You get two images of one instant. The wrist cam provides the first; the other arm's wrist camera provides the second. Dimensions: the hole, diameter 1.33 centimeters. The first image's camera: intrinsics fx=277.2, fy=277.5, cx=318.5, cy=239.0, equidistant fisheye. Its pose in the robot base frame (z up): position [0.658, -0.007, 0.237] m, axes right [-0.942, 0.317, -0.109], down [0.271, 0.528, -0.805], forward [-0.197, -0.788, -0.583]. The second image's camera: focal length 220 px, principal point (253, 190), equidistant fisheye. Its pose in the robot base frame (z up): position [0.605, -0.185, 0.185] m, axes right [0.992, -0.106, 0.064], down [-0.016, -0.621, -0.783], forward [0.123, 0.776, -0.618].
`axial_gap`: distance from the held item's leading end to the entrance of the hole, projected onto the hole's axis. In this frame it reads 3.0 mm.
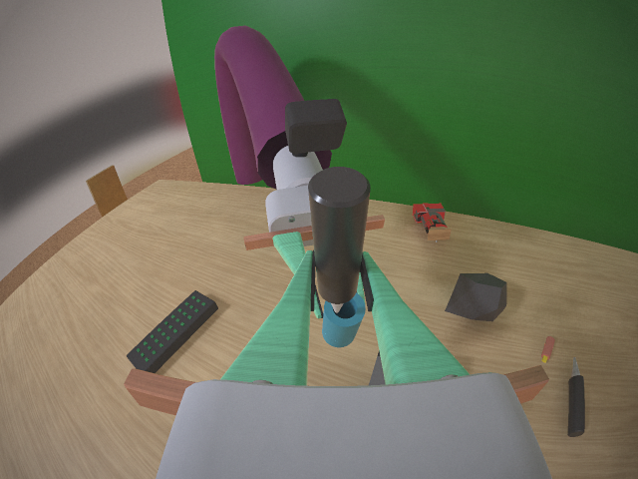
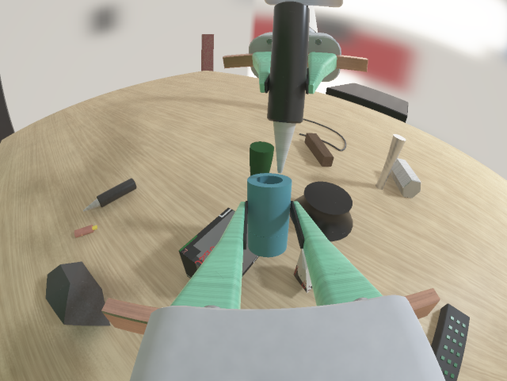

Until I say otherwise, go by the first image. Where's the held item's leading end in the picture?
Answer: (336, 310)
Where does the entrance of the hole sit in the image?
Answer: (344, 307)
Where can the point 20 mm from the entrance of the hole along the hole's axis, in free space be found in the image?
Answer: (349, 290)
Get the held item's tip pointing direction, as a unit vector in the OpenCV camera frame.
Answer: [0.04, 0.62, 0.78]
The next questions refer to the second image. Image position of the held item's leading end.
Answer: (279, 172)
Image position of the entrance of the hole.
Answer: (269, 179)
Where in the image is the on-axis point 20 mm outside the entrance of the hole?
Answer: (270, 139)
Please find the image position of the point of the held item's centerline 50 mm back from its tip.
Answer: (288, 71)
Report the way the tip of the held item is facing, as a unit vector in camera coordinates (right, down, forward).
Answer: [-0.06, 0.92, 0.38]
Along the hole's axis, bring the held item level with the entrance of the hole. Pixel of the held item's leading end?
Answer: (279, 178)
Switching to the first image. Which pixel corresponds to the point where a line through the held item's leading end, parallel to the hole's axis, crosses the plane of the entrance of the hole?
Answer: (336, 313)
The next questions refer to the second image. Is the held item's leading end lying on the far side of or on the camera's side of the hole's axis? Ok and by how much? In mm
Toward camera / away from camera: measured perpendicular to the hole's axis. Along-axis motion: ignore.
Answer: Far side, 2.8 mm
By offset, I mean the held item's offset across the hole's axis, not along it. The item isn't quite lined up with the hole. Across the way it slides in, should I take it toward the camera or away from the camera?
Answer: toward
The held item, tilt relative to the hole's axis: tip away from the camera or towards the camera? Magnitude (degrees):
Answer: Away, 1°
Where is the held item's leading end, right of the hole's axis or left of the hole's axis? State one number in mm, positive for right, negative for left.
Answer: 5.0
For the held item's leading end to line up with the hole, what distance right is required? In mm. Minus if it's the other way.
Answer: -5.0
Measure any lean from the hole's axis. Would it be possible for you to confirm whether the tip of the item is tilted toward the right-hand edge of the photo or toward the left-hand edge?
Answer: It is tilted toward the left-hand edge.
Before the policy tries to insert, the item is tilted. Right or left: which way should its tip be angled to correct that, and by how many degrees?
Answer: Right, 4 degrees
